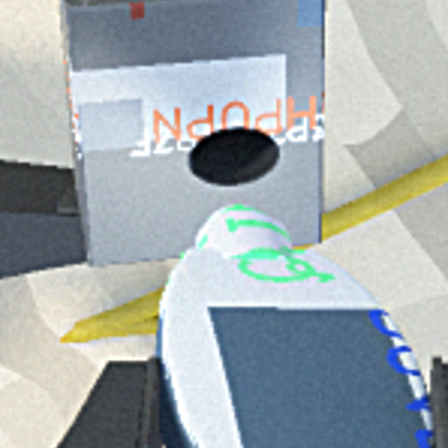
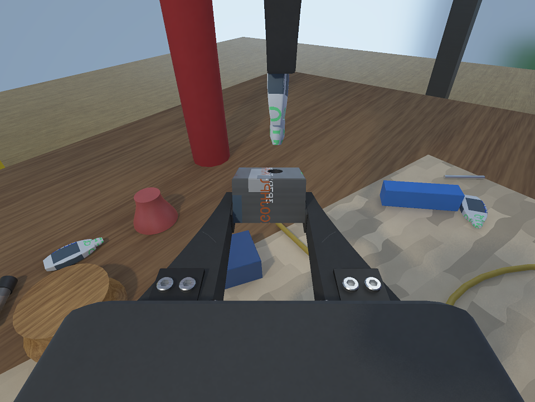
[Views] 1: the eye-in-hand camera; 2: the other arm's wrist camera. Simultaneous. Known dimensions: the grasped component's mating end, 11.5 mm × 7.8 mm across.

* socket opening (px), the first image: (234, 156)
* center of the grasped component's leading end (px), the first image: (237, 221)
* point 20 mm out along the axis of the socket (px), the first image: (260, 234)
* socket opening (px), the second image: (275, 171)
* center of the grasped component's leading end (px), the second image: (277, 144)
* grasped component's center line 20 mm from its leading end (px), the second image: (278, 105)
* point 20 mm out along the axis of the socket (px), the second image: (275, 134)
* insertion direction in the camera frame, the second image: [0.00, 0.96, 0.28]
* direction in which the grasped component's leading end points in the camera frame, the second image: [-0.02, 0.96, 0.28]
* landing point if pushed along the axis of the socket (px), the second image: (276, 171)
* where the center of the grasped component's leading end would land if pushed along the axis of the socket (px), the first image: (218, 163)
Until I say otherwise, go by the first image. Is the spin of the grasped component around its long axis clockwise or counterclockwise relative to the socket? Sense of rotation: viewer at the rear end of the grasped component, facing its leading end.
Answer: clockwise
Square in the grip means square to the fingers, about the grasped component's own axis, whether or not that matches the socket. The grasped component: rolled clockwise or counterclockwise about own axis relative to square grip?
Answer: clockwise
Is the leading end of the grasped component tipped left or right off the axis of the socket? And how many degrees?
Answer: 1° right
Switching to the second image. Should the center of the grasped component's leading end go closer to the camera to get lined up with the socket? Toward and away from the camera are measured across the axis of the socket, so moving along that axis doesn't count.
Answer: no
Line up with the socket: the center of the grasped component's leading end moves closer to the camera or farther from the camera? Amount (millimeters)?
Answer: 2.0 mm farther
